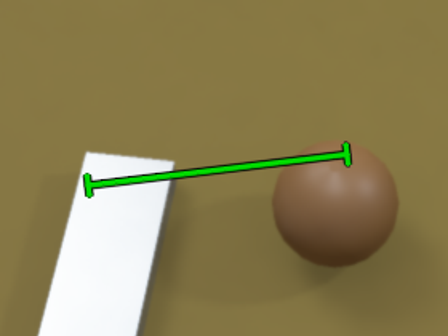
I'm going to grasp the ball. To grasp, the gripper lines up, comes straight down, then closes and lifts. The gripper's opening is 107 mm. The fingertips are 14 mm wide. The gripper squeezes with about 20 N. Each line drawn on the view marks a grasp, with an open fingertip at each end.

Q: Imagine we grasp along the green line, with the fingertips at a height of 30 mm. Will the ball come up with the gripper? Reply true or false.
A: false
